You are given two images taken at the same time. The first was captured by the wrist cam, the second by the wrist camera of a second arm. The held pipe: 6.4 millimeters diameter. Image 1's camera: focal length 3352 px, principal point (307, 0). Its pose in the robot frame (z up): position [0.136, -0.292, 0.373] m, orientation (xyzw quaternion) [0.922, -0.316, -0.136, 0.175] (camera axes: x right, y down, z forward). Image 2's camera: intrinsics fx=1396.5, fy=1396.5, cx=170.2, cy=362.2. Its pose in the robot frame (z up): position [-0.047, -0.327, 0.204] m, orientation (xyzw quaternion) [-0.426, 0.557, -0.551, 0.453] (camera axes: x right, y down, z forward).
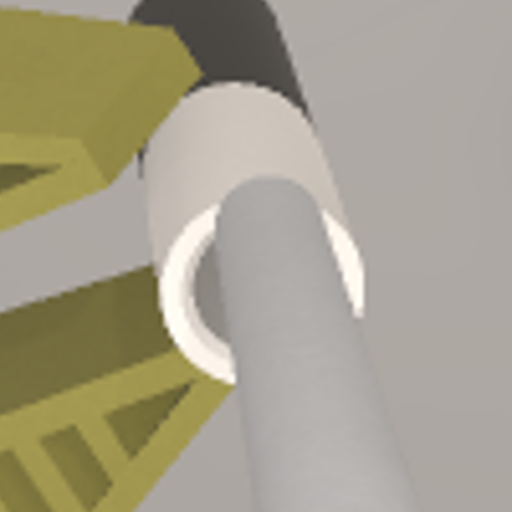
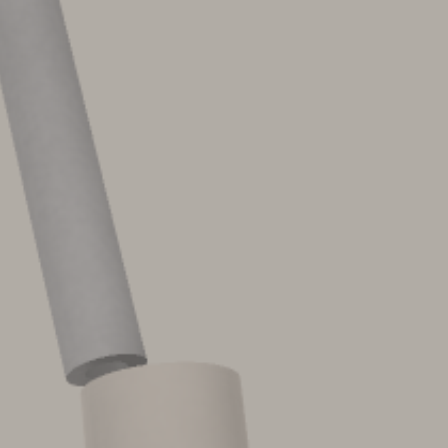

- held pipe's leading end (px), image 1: (269, 230)
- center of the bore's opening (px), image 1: (262, 290)
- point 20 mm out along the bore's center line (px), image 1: (292, 411)
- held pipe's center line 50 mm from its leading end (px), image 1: (318, 436)
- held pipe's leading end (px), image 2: (106, 370)
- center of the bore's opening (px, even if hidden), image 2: (160, 387)
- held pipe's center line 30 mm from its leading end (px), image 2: (29, 38)
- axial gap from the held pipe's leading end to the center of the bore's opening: 0.24 cm
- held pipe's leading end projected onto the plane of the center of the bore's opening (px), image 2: (109, 401)
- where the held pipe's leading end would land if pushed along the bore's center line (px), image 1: (265, 217)

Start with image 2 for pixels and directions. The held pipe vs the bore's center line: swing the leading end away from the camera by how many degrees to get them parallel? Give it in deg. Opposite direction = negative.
1

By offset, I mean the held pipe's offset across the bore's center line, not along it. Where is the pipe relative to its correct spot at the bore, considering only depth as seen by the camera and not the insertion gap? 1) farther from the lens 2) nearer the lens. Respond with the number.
1

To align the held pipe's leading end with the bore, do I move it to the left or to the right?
right

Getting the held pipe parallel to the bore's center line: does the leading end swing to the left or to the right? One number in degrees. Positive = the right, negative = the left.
-7

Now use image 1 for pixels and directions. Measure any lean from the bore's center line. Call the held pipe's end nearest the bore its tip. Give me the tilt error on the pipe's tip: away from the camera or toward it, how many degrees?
Away from the camera, 8°

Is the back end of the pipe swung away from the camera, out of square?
No

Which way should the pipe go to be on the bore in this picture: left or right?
left

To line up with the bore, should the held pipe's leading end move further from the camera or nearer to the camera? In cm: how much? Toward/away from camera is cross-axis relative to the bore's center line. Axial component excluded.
further, 0.43 cm
